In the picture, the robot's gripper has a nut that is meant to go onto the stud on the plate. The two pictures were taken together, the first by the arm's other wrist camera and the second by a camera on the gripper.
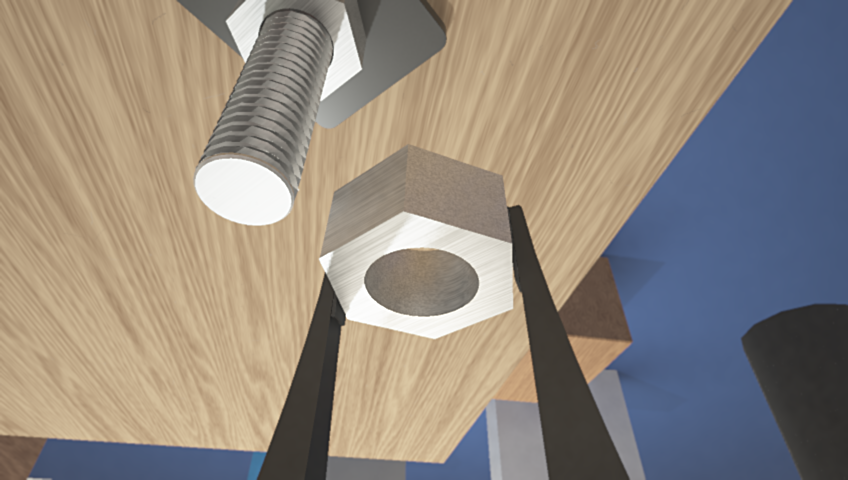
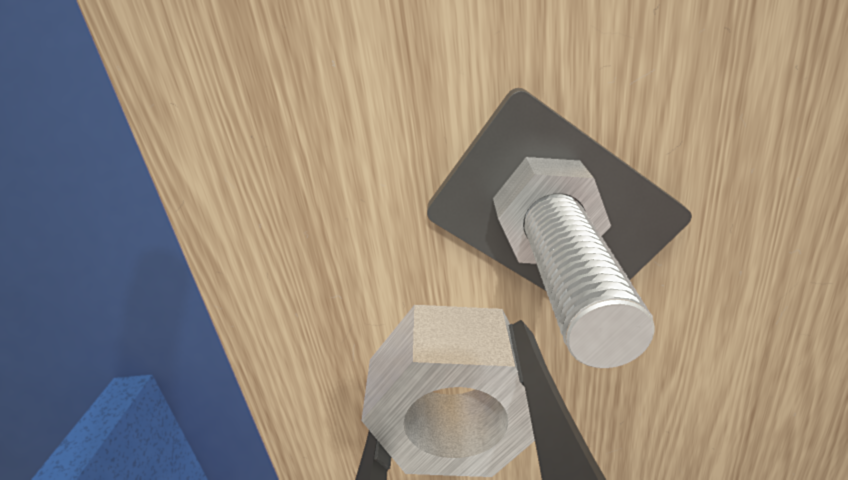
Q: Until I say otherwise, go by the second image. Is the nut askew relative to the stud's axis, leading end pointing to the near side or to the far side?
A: near side

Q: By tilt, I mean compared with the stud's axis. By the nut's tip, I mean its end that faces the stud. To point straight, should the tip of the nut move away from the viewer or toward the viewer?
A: away

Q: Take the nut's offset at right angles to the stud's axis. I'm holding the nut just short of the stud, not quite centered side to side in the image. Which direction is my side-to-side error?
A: Leftward.

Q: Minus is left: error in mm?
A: -43 mm

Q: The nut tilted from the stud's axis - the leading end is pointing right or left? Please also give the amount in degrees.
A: left, 1 degree
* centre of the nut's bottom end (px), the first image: [423, 217]
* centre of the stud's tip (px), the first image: [244, 194]
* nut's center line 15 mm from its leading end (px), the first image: [422, 265]
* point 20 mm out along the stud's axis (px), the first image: [220, 261]
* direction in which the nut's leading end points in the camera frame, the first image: [0.02, -0.74, 0.67]
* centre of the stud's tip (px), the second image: [610, 337]
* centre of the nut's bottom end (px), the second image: [451, 362]
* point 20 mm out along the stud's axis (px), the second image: [638, 393]
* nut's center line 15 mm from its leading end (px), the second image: [454, 406]
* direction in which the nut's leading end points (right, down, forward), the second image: [0.00, -0.50, 0.87]
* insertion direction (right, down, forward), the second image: [0.02, -0.47, 0.88]
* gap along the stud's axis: 2 mm
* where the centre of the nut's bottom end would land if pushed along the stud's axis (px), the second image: [451, 357]
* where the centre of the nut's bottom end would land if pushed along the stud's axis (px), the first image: [423, 211]

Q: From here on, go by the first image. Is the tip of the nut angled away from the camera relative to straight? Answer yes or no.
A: yes

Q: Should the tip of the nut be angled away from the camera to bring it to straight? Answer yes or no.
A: no
